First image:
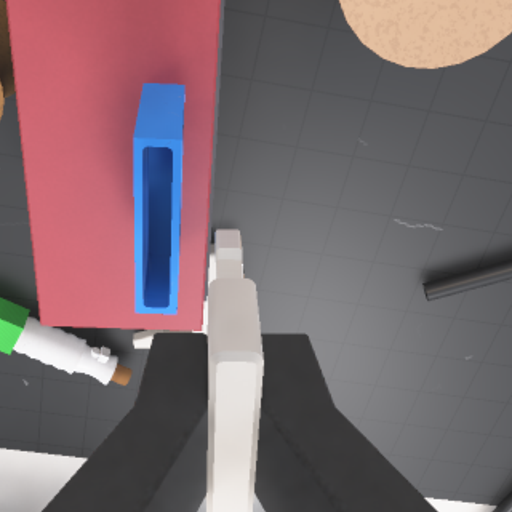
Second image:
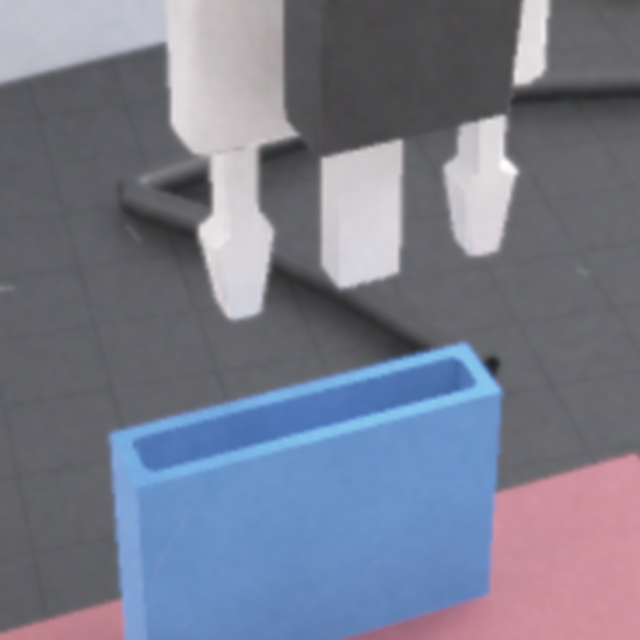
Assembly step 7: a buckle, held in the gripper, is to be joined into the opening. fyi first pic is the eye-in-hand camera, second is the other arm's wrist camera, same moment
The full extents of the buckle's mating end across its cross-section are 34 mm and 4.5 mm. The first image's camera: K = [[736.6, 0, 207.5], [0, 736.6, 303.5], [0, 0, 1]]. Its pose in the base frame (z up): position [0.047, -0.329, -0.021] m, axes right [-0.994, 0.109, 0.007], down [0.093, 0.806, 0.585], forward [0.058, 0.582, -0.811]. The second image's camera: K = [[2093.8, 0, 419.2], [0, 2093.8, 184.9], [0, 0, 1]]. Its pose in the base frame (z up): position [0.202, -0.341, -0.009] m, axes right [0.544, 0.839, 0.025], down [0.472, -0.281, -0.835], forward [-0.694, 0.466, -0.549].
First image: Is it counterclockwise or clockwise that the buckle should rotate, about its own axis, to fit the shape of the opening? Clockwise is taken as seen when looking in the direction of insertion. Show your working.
Across its leading end, its midline runs from x=214, y=298 to x=237, y=298
Matched to the opening, that would run from x=214, y=297 to x=237, y=298
So it's rolled about 2° counterclockwise
So: clockwise
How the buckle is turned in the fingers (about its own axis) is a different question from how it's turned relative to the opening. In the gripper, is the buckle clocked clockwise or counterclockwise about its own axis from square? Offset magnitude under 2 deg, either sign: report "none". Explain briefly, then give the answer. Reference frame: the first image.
Across its leading end, its midline runs from x=214, y=298 to x=237, y=298
Square in the fingers, that would run from x=214, y=298 to x=237, y=298
So it's rolled about 0°
So: none
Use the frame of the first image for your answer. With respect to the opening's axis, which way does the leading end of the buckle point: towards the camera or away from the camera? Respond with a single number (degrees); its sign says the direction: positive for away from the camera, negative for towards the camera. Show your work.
If it were straight, the buckle would be seen about 35° from end-on
It's seen about 35° from end-on
Its back end leans 35 - 35 = 0°
So: 0
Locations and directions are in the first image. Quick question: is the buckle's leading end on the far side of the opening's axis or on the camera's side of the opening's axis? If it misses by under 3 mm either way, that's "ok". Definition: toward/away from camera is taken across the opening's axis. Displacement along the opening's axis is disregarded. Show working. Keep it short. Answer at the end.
The first image: leading end at x=225, y=298, opening at x=156, y=233
The second image: leading end at x=360, y=272, opening at x=308, y=412
Let g be the gap along the axis, d the offset away from the first image's camera, and s the offset to the right in the first image
s ≈ 13.4 mm
In the first image it looks 11.1 mm out along the axis: 0.51 g + 0.86 d - 0.08 s = 11.1
In the second image it looks 14.4 mm out along the axis: 0.77 g + 0.24 d + 0.59 s = 14.4
Solving: g = 4.9 mm, d = 11.2 mm
So: far side
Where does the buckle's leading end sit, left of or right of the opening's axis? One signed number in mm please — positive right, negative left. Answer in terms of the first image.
+13.4
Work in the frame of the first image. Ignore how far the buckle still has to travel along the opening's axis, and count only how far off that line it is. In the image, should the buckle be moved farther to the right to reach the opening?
No
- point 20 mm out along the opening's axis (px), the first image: x=151, y=293
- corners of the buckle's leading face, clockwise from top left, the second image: x=214, y=296, x=480, y=227, x=500, y=249, x=230, y=320
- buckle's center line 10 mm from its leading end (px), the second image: x=361, y=192
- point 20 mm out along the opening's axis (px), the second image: x=308, y=245
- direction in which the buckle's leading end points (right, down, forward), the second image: [-0.03, 0.83, 0.55]
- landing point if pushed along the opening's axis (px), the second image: x=359, y=310
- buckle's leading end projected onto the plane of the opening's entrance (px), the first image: x=224, y=283
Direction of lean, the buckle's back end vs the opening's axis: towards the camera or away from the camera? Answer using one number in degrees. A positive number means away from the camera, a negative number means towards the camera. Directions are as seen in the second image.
0
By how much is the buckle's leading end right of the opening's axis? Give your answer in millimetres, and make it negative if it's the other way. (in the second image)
+5.1
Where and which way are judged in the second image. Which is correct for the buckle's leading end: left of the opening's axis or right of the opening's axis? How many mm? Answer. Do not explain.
5.1 mm right
